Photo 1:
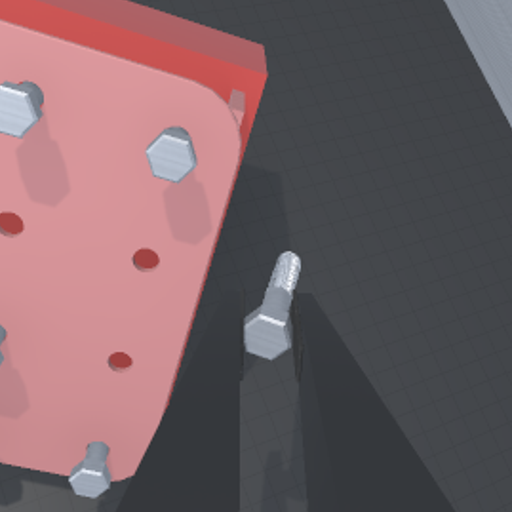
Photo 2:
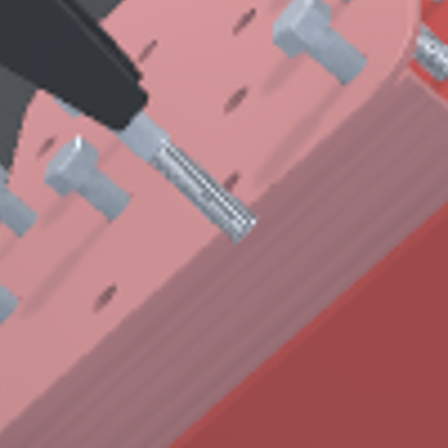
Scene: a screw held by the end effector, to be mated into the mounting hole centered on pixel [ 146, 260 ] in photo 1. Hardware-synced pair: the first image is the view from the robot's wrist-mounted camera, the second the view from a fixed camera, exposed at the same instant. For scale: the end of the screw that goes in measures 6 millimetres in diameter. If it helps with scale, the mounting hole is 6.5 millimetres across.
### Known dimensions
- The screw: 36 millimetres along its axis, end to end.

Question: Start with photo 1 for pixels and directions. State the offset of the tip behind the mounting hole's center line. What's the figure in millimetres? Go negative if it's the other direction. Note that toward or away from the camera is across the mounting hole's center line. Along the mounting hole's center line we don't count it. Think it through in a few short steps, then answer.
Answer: Photo 1: tip at (289, 262), mounting hole at (146, 260)
Photo 2: tip at (246, 230), mounting hole at (226, 187)
Let g be the gap along the axis, d the offset away from photo 1's camera, and s the offset to the right in photo 1
s ≈ 34.5 mm
In photo 1 it looks -8.9 mm out along the axis: 0.45 g + 0.87 d - 0.19 s = -8.9
In photo 2 it looks -6.5 mm out along the axis: 0.96 g + 0.06 d - 0.28 s = -6.5
Solving: g = 3.6 mm, d = -4.5 mm
So: -4.5
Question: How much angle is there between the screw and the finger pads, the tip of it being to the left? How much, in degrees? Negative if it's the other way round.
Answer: -11
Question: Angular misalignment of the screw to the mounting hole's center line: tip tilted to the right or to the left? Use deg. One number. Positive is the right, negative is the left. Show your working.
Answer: Tip at (289, 262)
30 mm back along its center line: (270, 324)
If it were straight, that would be at (297, 326)
The difference has a component of 26.8 px to the left
At about 4.86 px/mm, that's 26.8 / 4.86 = 5.5 mm
Its back end leans asin(5.5 / 30) = 11° that way, so its tip points to the right
So: 11
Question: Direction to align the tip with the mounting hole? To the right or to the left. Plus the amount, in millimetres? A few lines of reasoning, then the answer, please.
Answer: Tip at (289, 262), mounting hole at (146, 260)
Gap along the axis ≈ 3.5 mm
Pushed straight in, it lands at (288, 256)
Its miss has a component of 141.7 px to the right
Scale that way ≈ 4.11 px/mm
Offset = 141.7 / 4.11 = 34.5 mm
So: Left, 34.5 mm
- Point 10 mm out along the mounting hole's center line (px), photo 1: (140, 279)
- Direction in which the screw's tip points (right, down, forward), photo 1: [0.14, -0.48, 0.87]
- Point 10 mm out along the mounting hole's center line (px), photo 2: (181, 148)
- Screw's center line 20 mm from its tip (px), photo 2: (149, 141)
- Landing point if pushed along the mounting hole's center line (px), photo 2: (263, 245)
